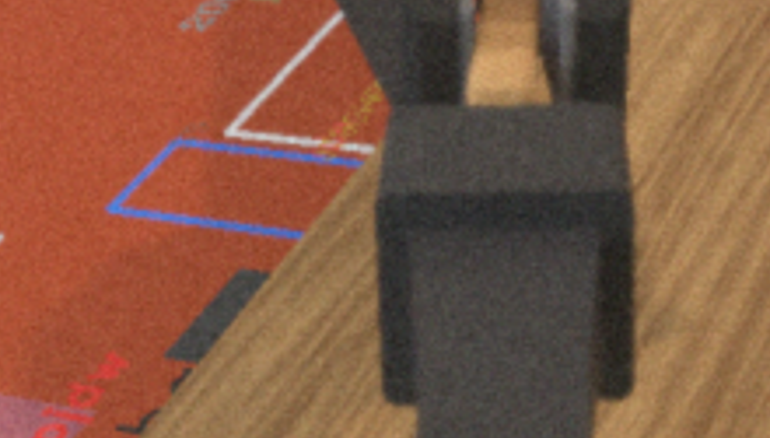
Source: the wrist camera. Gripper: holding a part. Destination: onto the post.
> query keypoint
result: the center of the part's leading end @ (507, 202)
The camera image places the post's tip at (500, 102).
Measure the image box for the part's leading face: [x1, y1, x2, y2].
[386, 100, 624, 302]
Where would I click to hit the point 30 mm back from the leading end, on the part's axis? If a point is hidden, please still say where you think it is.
(505, 401)
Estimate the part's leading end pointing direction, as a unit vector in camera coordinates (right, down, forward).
[-0.04, -0.33, 0.94]
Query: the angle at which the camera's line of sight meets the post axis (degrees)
19°
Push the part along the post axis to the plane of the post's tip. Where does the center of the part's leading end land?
(517, 105)
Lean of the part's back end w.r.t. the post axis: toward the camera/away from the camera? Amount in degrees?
away, 2°
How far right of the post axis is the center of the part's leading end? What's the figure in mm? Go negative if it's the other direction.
+1.5
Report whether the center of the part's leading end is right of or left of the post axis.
right
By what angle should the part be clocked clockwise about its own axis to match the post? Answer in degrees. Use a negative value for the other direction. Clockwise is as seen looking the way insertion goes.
+2
